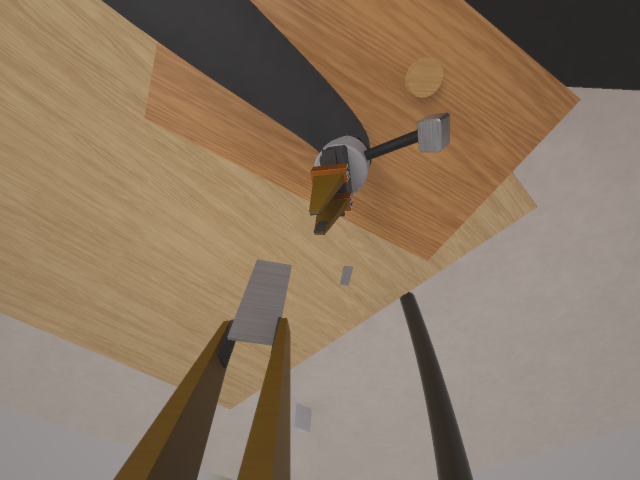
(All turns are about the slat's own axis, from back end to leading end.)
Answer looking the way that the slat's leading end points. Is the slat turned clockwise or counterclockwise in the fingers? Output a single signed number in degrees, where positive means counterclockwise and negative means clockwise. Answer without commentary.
-16.0

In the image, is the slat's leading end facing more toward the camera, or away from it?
Away
